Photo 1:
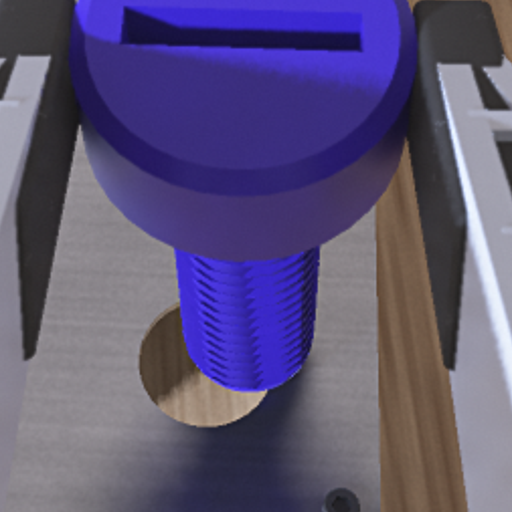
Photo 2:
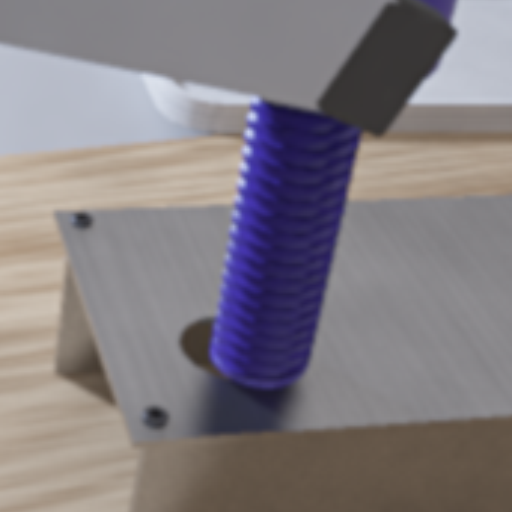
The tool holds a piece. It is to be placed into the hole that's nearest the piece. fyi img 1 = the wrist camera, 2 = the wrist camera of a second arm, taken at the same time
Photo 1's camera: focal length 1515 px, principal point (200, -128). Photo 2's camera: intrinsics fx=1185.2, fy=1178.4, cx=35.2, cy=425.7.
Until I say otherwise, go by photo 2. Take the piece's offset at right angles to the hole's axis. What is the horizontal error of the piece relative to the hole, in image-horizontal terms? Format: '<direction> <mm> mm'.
right 6.4 mm
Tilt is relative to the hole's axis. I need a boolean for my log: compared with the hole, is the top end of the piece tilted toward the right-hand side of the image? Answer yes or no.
no
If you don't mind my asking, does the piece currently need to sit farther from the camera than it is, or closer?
farther
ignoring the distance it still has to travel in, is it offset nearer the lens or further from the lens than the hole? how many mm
nearer the lens, 3.8 mm
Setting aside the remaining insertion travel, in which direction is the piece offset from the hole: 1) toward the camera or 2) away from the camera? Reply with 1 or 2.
1
